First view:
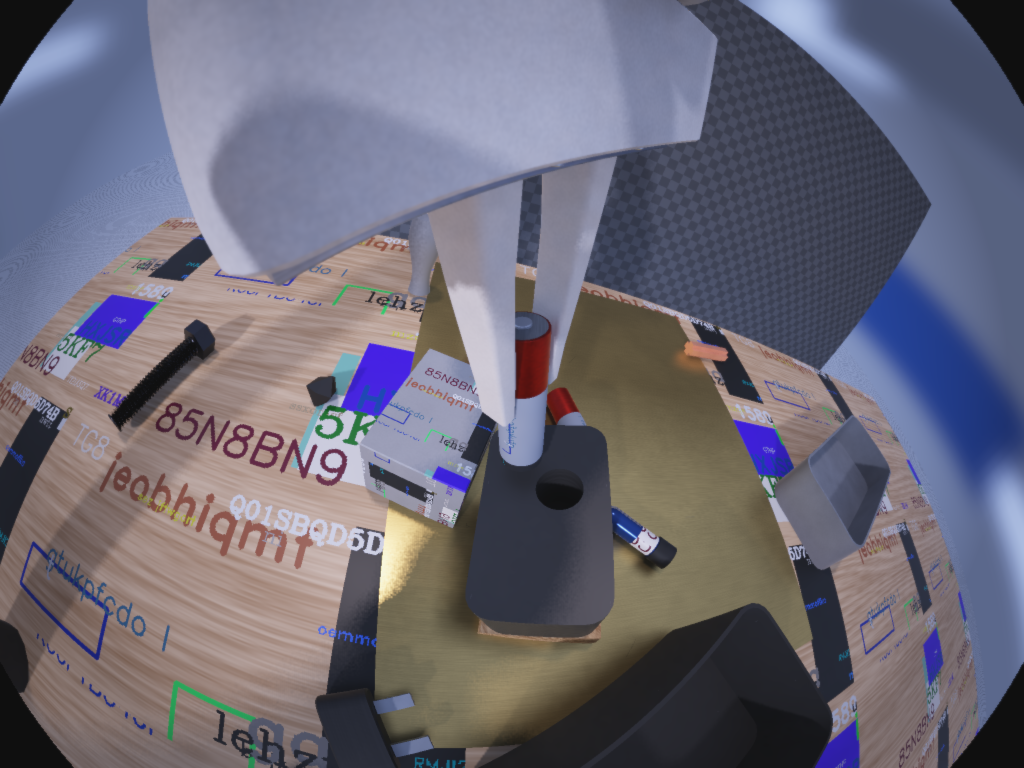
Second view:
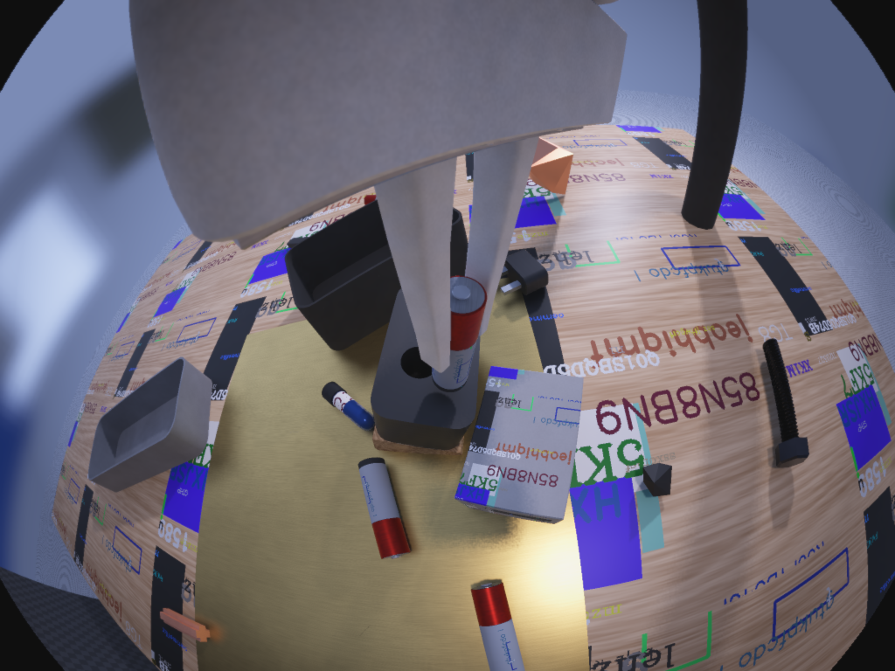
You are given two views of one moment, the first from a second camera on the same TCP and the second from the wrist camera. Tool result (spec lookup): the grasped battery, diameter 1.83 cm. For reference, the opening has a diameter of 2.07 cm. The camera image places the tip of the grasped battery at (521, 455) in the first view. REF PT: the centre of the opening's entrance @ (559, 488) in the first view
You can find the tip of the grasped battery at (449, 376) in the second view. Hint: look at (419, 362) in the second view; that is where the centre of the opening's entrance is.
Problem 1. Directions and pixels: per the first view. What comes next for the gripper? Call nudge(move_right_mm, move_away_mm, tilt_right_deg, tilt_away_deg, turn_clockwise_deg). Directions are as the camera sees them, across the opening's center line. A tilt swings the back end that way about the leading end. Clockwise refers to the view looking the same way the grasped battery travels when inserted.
nudge(15.8, -12.6, -5, -2, 0)

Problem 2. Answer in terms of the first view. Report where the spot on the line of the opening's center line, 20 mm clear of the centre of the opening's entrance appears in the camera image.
(560, 463)

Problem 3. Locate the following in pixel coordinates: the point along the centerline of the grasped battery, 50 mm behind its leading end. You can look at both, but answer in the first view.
(522, 363)

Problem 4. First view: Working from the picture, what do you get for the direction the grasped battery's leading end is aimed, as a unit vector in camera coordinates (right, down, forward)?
[0.01, 0.75, 0.66]

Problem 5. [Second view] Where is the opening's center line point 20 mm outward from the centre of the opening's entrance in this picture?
(421, 342)

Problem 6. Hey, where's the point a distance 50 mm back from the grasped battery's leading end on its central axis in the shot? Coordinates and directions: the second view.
(457, 319)

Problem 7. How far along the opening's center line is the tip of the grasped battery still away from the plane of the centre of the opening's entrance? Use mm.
9.2 mm

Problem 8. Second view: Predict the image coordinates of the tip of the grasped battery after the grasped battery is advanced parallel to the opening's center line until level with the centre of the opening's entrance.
(447, 384)

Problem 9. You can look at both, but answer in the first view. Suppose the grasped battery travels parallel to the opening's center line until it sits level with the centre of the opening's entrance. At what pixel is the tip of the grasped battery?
(522, 466)

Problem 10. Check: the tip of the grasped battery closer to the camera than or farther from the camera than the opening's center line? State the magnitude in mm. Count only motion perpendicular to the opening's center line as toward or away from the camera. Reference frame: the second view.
Closer, 10.2 mm

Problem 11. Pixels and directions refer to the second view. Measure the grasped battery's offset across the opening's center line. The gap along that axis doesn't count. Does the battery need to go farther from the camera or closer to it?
Farther from the camera, by 10.2 mm.

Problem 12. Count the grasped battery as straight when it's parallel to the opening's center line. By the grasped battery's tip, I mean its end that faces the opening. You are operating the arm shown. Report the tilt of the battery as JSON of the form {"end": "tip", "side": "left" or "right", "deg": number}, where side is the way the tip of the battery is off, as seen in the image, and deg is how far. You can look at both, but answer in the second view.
{"end": "tip", "side": "right", "deg": 4}

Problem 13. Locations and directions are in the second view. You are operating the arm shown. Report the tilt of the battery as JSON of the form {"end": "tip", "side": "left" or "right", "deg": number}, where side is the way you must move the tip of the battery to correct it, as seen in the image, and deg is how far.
{"end": "tip", "side": "left", "deg": 4}
